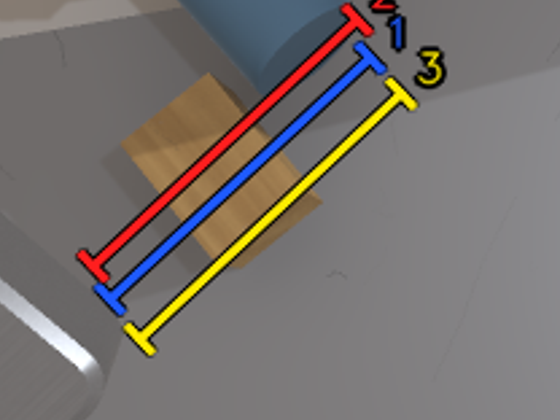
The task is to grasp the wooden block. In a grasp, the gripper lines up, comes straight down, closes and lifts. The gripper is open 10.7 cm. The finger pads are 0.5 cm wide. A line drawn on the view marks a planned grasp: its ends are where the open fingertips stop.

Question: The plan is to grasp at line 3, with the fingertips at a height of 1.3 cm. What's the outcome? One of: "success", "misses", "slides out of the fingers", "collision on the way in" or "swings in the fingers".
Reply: success
